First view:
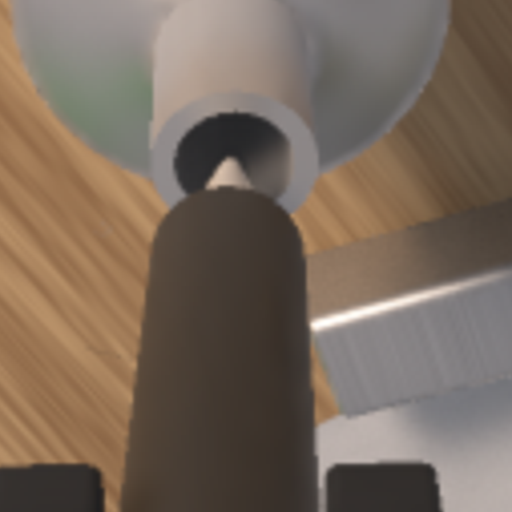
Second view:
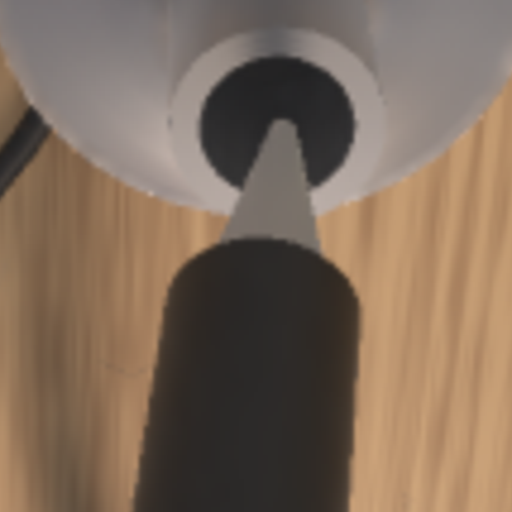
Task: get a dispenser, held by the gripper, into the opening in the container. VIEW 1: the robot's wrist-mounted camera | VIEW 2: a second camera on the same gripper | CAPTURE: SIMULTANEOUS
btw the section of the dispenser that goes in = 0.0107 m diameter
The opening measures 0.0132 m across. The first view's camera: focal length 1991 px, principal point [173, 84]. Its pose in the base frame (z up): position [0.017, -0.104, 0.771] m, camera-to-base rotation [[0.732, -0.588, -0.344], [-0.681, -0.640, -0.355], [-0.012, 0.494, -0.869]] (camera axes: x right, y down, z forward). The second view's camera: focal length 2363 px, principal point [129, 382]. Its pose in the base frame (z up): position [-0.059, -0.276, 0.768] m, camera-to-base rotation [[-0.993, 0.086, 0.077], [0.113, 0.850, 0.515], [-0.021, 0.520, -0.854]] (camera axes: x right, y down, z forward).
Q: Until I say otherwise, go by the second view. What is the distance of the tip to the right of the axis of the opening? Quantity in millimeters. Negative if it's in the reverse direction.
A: +1

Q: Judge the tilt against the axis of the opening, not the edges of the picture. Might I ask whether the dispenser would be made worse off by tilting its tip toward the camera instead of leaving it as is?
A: Yes

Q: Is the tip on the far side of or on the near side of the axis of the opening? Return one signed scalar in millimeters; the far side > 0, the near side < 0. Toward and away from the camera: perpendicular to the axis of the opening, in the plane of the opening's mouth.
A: 0

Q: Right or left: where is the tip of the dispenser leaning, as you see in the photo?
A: right

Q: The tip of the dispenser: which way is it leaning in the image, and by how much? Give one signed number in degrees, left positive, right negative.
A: -6°
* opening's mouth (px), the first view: [234, 164]
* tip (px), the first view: [230, 168]
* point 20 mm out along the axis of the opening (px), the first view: [237, 270]
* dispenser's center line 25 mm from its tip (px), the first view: [227, 260]
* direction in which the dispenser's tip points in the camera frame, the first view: [0.04, -0.32, 0.95]
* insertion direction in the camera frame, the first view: [0.01, -0.49, 0.87]
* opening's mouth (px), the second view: [277, 128]
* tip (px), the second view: [283, 130]
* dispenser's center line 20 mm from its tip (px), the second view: [266, 278]
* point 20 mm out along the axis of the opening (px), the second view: [285, 239]
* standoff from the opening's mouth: 0 mm
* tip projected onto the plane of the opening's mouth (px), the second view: [283, 128]
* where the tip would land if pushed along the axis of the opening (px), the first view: [230, 166]

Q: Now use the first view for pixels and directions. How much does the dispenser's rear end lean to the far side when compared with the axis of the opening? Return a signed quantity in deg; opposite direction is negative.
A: -11

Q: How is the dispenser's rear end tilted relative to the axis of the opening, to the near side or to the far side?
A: near side
